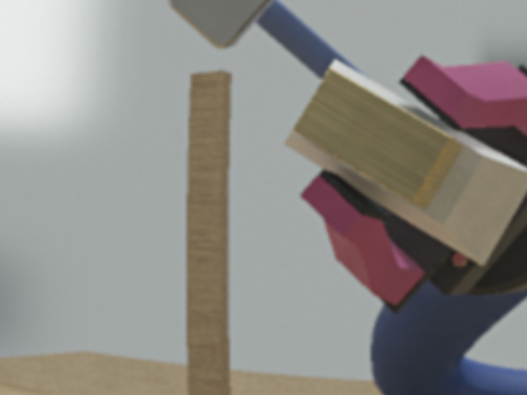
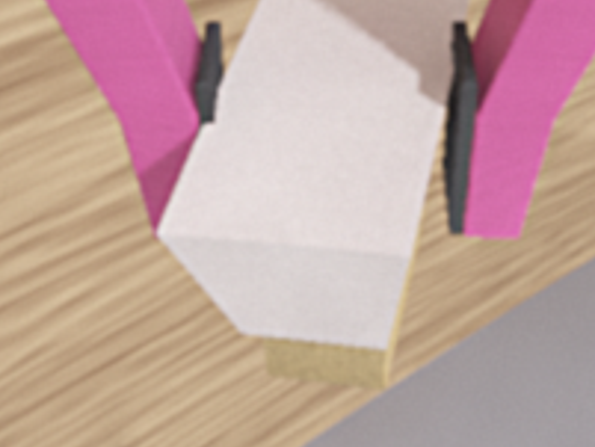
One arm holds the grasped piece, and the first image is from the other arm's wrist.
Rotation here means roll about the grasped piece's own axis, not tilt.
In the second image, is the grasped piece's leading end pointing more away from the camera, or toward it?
Away
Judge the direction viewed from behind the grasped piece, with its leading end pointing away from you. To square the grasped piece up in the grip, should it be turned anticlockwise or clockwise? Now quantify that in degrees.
11° anticlockwise
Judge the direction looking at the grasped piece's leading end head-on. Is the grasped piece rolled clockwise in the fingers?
No
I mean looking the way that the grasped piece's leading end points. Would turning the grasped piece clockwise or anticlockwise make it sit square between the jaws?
Anticlockwise
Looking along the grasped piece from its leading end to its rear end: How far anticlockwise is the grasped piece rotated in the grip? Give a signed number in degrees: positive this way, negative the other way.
11
